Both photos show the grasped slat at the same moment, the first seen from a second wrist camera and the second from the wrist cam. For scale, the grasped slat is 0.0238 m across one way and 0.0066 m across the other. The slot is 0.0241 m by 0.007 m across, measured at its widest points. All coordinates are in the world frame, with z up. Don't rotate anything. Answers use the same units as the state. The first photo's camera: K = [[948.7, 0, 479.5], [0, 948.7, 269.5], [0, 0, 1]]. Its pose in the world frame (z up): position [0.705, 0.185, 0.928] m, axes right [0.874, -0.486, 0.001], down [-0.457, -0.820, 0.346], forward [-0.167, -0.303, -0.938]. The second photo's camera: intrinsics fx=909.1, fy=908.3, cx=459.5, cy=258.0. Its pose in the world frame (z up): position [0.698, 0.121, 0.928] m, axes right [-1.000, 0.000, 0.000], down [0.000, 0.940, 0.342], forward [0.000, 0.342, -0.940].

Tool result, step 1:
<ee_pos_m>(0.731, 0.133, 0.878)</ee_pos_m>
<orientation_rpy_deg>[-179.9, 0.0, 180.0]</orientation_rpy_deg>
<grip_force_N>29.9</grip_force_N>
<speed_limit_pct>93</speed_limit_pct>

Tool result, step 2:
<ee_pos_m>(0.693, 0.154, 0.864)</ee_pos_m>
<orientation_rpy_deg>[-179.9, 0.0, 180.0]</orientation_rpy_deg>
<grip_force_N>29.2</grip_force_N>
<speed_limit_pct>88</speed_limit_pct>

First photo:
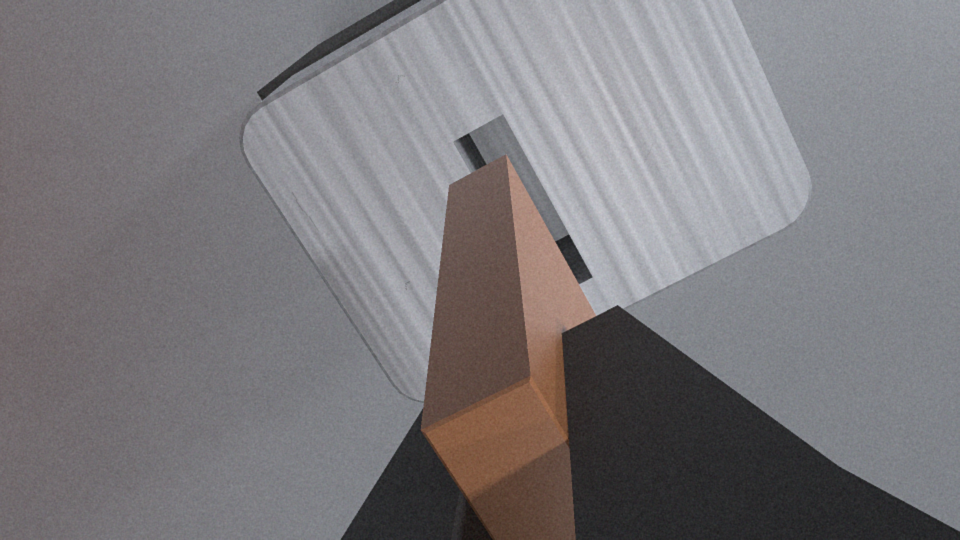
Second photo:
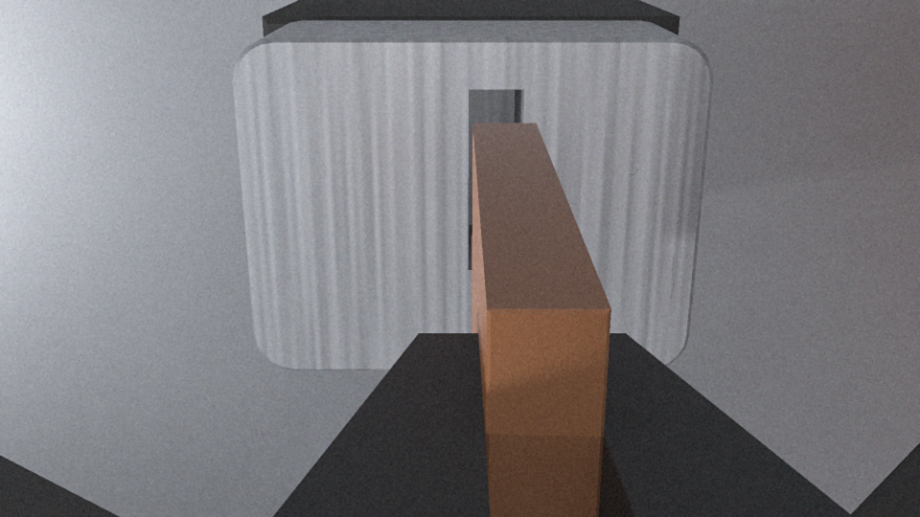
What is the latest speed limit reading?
88%

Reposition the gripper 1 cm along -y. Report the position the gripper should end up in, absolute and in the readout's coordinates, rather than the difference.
(0.693, 0.144, 0.864)
